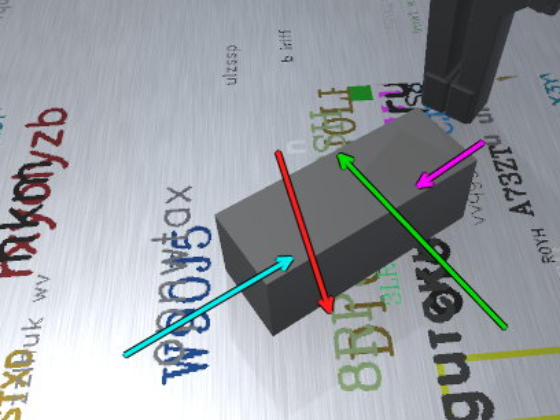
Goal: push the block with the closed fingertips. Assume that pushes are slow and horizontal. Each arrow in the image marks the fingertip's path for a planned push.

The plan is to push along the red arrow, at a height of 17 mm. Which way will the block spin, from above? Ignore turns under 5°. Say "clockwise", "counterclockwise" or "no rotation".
counterclockwise
